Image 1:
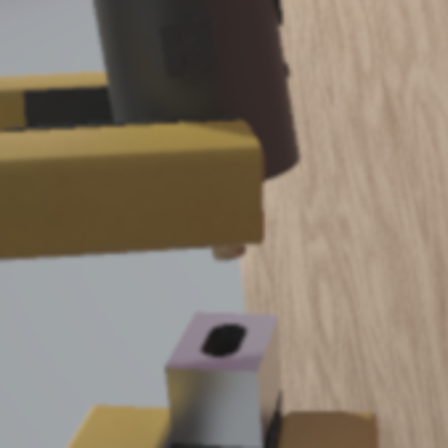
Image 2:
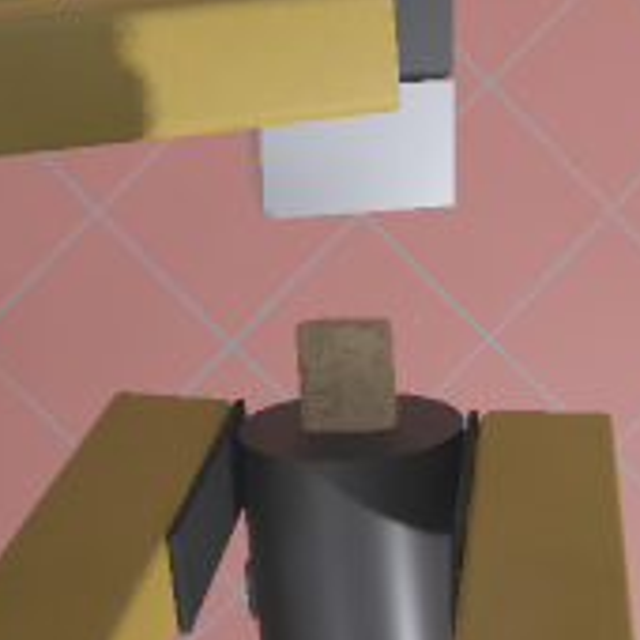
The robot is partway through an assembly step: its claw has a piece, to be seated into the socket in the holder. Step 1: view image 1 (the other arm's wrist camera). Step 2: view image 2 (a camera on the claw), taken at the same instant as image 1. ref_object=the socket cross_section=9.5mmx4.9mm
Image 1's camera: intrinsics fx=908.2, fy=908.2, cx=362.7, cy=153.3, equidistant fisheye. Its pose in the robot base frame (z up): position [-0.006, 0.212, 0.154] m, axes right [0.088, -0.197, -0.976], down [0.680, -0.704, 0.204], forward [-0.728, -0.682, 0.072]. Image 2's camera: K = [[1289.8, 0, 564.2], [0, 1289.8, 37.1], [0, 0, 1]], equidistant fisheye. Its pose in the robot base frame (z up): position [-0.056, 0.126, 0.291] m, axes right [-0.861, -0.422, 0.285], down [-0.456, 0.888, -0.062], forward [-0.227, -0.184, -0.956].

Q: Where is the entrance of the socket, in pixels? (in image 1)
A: (224, 339)

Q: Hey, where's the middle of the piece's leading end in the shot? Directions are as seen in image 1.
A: (229, 249)

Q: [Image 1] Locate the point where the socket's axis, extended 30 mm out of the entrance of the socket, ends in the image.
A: (210, 96)

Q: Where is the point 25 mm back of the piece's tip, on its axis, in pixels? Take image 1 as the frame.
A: (190, 36)

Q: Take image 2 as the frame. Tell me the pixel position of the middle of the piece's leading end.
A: (343, 323)

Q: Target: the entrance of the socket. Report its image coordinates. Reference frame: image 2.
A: (348, 194)

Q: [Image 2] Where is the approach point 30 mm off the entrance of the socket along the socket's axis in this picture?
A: (362, 506)

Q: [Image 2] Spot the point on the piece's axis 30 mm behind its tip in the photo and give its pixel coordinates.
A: (367, 627)

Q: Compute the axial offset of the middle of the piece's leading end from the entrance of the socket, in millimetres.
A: 12.2 mm

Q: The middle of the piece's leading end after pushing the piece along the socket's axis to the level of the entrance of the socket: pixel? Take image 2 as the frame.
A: (338, 190)

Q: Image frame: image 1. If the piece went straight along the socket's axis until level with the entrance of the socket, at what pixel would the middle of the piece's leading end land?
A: (234, 342)

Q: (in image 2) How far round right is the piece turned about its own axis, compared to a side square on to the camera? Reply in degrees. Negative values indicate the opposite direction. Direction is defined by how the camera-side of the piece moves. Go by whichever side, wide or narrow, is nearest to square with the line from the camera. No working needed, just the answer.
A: -5

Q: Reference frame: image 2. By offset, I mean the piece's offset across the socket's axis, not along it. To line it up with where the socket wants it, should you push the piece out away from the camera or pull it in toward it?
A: Pull in

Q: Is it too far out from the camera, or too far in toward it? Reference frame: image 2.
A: Too far out from the camera, 1.3 mm.

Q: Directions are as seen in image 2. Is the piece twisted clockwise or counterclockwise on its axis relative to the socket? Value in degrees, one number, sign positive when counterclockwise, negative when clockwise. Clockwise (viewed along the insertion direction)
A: 14

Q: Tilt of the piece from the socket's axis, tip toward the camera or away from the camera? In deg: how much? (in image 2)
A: Away, 8 degrees
